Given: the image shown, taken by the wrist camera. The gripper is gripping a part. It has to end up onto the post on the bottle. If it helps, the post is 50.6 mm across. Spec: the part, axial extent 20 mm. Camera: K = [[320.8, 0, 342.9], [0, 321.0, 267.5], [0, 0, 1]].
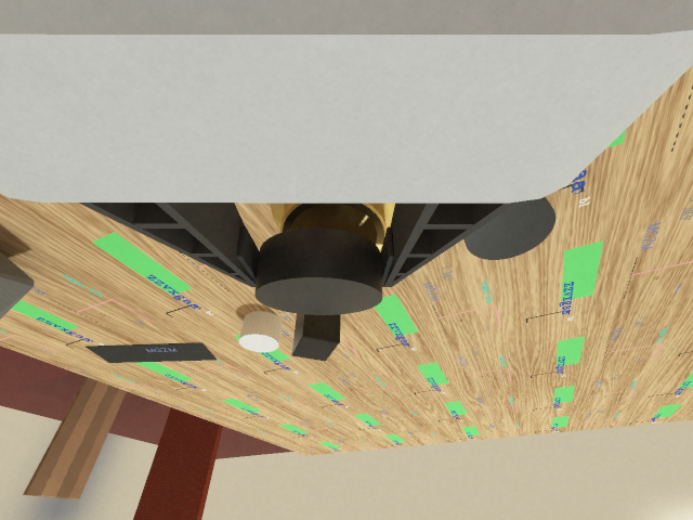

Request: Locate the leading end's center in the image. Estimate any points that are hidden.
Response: (320, 256)
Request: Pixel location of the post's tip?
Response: (333, 238)
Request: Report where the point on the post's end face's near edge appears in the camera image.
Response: (336, 197)
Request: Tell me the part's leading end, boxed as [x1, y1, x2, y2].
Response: [259, 227, 380, 277]
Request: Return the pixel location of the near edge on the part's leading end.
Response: (321, 227)
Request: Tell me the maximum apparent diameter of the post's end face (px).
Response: 102 px
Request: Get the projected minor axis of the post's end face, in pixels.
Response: 73 px
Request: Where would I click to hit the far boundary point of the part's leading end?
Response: (320, 277)
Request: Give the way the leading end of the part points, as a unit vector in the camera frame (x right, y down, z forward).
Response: [0.00, -0.92, 0.38]
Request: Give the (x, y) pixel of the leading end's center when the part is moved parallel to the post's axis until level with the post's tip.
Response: (322, 240)
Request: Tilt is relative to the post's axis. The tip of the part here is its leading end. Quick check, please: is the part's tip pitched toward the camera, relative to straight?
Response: Yes
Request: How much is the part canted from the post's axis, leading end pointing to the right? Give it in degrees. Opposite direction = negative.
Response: -1
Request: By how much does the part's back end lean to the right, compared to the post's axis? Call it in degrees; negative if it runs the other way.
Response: 1
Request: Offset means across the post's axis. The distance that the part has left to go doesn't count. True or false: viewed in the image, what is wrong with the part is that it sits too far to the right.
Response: False
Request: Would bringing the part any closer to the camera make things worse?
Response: No
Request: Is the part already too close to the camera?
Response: No
